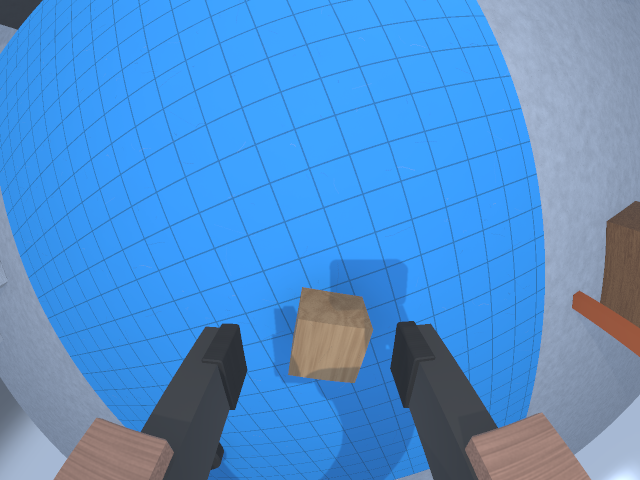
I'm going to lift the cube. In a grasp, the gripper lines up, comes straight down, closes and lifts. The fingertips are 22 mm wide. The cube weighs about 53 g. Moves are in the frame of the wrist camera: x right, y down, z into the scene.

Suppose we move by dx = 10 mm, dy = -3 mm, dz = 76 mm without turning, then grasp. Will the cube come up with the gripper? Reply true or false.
true

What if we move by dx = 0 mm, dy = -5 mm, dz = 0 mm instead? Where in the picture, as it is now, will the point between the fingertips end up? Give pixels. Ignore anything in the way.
(318, 338)

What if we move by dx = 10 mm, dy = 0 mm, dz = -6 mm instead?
(345, 356)
